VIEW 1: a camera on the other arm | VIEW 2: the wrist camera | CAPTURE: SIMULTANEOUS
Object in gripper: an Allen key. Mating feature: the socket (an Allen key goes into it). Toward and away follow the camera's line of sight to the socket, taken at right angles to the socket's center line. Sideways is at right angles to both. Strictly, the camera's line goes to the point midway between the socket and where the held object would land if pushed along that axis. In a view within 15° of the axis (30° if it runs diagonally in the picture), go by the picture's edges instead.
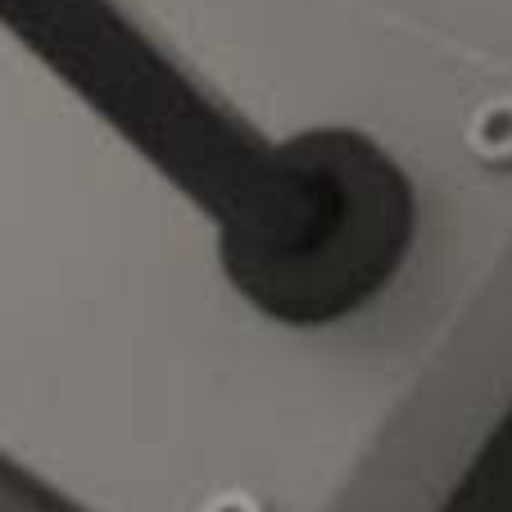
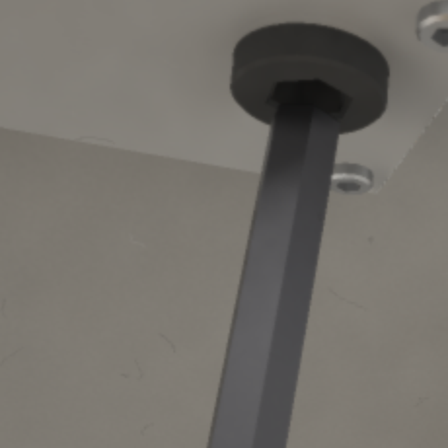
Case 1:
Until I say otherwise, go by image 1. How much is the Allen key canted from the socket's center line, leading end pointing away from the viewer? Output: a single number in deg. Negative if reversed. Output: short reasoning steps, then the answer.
If it were straight, the Allen key would be seen about 45° from end-on
It's seen about 51° from end-on
Its tail end leans 51 - 45 = 6° away from the viewer, so its leading end points toward the viewer
Answer: -6
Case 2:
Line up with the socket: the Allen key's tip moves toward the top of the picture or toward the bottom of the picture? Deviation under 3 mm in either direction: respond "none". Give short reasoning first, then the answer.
Leading end at (283, 221), socket at (301, 212)
Gap along the axis ≈ 1.3 mm
Pushed straight in, it lands at (291, 229)
Its miss has a component of 19.9 px toward the bottom of the picture
Scale that way ≈ 12.52 px/mm
Offset = 19.9 / 12.52 = 1.6 mm
Answer: none
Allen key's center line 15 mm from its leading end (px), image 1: (168, 109)
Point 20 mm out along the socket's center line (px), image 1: (156, 75)
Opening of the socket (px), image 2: (309, 101)
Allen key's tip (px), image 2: (306, 119)
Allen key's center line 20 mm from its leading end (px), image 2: (274, 295)
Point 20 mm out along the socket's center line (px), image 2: (293, 284)
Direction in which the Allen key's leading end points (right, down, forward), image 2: [0.12, -0.94, 0.33]
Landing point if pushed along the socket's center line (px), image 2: (307, 108)
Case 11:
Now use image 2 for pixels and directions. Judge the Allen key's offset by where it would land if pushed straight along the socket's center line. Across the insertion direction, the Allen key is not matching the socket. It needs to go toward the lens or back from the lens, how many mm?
Toward the lens, 1.7 mm.
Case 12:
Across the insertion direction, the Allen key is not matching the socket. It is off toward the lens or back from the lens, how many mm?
Back from the lens, 1.7 mm.
